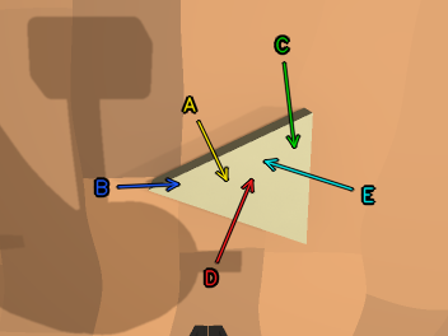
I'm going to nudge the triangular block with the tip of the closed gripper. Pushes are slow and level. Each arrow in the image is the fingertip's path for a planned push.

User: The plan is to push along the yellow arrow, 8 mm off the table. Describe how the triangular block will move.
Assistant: It slides, and turns counterclockwise by about 15° (seen from above).
